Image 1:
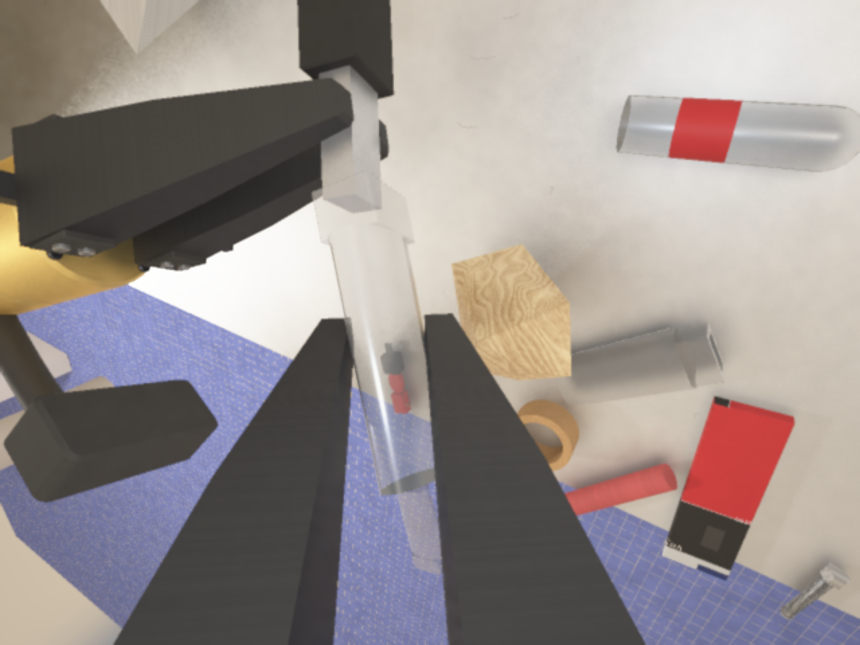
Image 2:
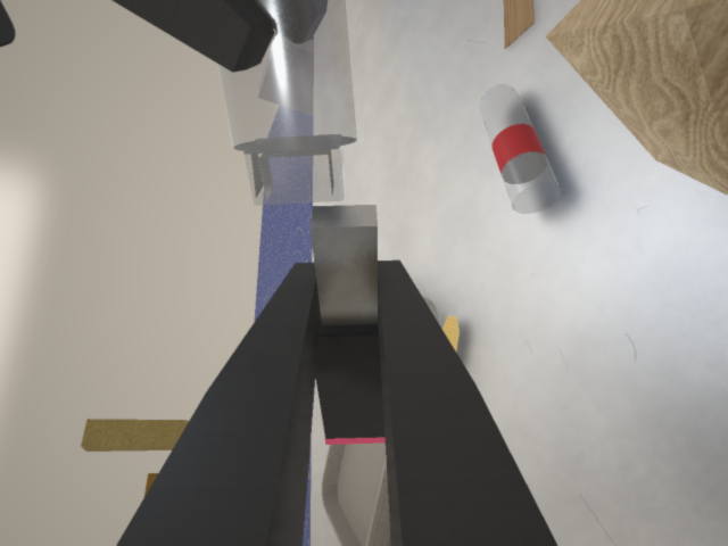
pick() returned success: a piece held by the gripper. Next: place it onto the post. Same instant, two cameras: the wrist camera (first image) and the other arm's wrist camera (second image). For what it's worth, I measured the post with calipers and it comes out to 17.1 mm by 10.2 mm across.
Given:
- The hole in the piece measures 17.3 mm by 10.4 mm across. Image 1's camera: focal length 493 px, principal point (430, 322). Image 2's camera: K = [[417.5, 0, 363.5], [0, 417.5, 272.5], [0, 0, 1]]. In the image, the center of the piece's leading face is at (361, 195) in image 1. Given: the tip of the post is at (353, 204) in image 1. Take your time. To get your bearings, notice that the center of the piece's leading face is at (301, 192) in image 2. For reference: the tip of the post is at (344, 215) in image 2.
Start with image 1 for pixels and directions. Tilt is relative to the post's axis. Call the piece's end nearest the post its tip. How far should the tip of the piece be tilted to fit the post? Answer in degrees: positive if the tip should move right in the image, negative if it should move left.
+8°
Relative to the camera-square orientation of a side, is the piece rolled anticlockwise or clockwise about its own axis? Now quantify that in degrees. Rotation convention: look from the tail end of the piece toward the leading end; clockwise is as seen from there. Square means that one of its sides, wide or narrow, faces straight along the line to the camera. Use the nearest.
Anticlockwise, 25°
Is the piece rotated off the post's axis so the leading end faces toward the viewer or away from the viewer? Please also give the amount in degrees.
Away, 7°
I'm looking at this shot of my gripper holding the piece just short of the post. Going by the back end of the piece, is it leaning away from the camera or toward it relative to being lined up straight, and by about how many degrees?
Toward the camera, 7°
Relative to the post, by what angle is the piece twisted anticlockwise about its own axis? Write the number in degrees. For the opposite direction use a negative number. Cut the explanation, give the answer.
0
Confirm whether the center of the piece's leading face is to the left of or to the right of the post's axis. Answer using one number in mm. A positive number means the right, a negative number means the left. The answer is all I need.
2.2
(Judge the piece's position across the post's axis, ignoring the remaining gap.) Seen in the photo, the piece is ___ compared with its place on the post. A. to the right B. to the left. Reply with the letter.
A
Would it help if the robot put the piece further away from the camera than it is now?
Yes
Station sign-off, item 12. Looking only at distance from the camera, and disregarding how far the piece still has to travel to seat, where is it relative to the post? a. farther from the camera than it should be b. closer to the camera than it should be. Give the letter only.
b
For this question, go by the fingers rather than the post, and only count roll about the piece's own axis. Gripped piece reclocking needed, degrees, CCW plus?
-24°
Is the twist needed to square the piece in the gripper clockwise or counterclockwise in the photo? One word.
clockwise
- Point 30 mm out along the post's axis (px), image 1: (357, 304)
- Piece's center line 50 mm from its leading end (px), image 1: (397, 378)
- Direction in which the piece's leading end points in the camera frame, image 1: [-0.20, -0.97, 0.14]
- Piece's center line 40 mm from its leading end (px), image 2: (279, 23)
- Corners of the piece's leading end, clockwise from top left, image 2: (264, 185), (345, 180), (343, 201), (252, 206)
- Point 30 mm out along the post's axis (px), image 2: (337, 97)
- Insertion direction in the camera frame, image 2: [0.02, 0.75, 0.66]
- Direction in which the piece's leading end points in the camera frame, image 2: [0.05, 0.86, 0.51]
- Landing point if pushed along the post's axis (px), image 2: (302, 198)
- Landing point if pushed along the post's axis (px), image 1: (361, 188)
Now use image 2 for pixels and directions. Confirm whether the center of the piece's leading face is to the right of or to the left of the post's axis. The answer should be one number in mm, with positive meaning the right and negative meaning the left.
-10.7
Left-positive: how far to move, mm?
-10.7 mm
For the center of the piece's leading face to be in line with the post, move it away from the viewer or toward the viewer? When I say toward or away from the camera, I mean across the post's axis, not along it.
Toward
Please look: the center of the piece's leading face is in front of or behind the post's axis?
Behind
